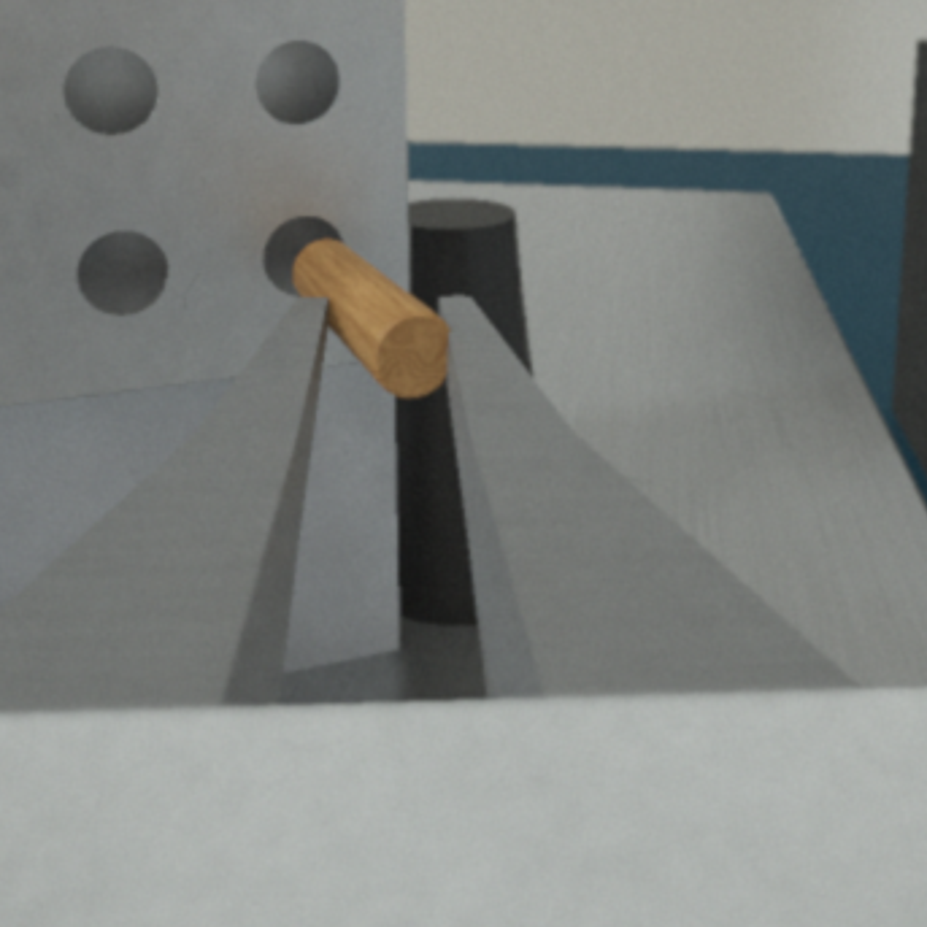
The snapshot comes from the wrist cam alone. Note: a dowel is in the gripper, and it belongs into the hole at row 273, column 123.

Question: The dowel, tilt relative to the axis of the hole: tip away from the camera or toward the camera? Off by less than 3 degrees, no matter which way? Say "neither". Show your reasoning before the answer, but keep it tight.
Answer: Tip at [324, 271]
50 mm back along its center line: [415, 355]
If it were straight, that would be at [396, 379]
The difference has a component of 15.2 px toward the camera
At about 7.08 px/mm, that's 15.2 / 7.08 = 2.1 mm
Its back end leans asin(2.1 / 50) = 2° that way, so its tip points away from the camera
Answer: neither
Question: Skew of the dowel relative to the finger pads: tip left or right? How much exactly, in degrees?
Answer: 17 degrees left
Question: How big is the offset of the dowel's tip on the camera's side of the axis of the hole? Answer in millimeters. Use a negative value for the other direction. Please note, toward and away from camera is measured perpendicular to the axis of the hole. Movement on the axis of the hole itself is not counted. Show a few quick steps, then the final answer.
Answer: Tip at [324, 271], hole at [123, 273]
Gap along the axis ≈ 3.9 mm
Pushed straight in, it lands at [320, 265]
Its miss has a component of 57.3 px away from the camera
Scale that way ≈ 5.46 px/mm
Offset = 57.3 / 5.46 = 10.5 mm
Answer: -10.5
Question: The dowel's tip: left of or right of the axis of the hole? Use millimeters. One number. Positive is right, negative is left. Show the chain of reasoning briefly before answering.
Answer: Tip at [324, 271], hole at [123, 273]
Gap along the axis ≈ 3.9 mm
Pushed straight in, it lands at [320, 265]
Its miss has a component of 189.6 px right
Scale that way ≈ 5.86 px/mm
Offset = 189.6 / 5.86 = 32.4 mm
Answer: 32.4
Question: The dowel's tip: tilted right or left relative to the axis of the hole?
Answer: left
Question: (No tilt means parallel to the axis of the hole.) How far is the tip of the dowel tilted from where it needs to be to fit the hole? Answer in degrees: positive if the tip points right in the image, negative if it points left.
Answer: -4°
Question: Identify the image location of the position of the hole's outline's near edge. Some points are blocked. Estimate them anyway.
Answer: [108, 233]
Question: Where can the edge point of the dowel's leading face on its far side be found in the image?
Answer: [333, 298]
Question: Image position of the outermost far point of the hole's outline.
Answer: [137, 312]
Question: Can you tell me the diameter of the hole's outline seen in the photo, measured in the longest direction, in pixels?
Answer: 92
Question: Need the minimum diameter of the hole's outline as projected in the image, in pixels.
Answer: 84
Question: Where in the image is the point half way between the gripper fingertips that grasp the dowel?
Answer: [384, 308]
